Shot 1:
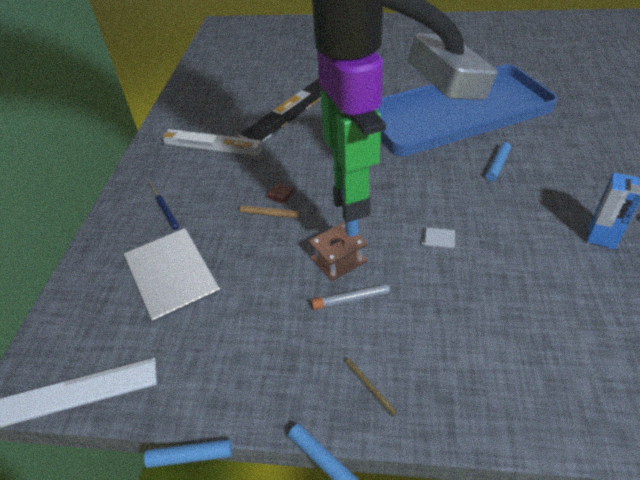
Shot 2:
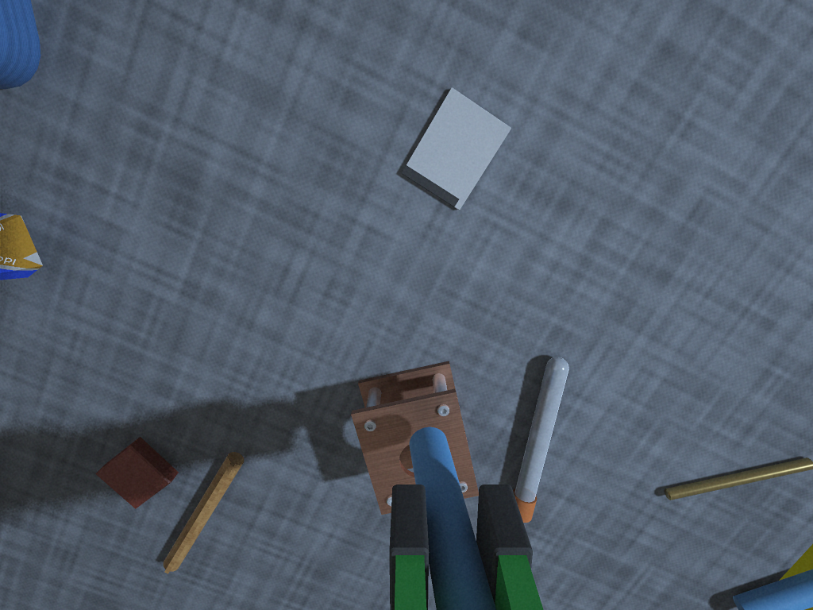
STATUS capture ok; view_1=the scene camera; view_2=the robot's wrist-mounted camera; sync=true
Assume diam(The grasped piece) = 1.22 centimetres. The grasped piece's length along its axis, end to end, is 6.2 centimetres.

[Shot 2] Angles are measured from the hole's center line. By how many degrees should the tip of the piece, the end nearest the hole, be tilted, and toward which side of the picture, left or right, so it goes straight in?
5.5° to the right
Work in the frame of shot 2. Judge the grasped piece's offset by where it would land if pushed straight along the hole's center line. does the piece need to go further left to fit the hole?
yes
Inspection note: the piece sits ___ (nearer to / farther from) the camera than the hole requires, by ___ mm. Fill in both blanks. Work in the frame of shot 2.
Nearer to, 14.6 mm
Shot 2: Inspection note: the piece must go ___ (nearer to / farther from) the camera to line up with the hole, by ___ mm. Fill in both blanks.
Farther from, 14.6 mm
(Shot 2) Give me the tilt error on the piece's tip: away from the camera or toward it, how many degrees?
Toward the camera, 4.3°
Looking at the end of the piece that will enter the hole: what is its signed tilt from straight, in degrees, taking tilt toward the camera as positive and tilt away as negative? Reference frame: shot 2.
4.3°
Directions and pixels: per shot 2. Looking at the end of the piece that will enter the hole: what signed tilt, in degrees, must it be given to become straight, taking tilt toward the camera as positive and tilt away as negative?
-4.3°
